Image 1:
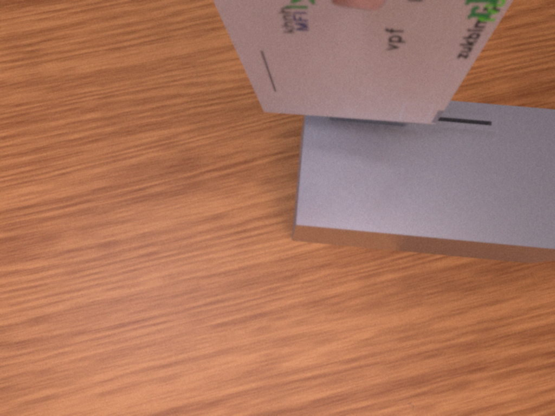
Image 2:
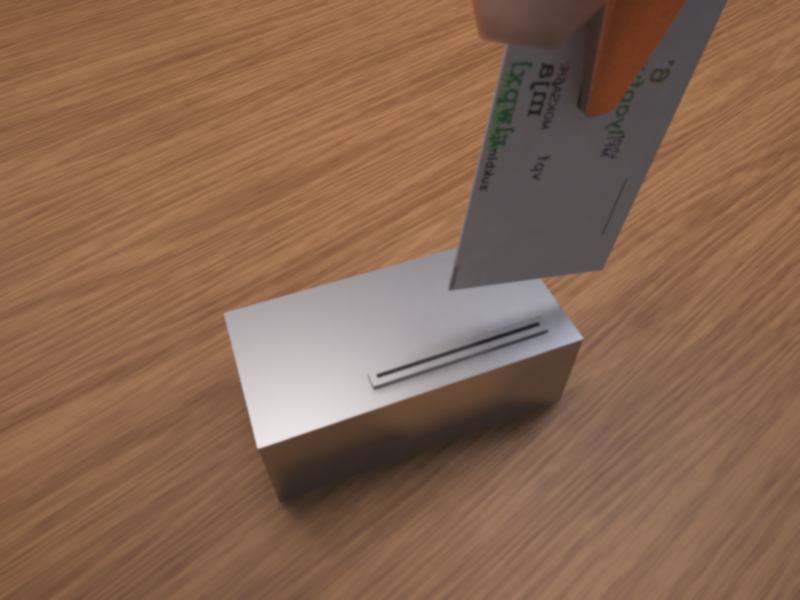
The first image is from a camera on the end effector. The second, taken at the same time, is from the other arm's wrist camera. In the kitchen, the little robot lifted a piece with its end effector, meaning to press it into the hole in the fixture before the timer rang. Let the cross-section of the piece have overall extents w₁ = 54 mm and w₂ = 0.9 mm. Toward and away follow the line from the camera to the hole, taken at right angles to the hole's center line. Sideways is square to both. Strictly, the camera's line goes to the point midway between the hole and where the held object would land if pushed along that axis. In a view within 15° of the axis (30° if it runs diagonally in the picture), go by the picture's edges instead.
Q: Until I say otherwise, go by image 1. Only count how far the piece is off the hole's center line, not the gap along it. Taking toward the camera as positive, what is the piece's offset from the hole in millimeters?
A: 19.2 mm
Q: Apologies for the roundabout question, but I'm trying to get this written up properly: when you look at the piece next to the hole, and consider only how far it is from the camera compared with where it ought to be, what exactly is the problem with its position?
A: It's too close to the camera
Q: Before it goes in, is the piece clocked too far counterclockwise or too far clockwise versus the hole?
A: clockwise
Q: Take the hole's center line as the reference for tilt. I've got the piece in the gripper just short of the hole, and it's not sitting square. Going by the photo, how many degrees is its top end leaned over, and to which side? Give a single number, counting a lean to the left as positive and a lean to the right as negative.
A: 7°
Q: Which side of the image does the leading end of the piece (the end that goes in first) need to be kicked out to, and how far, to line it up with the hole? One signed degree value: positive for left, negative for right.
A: 7°
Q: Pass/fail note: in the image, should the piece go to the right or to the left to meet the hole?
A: To the right
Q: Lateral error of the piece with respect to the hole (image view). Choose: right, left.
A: Left
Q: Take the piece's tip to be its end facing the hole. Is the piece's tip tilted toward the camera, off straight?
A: No.
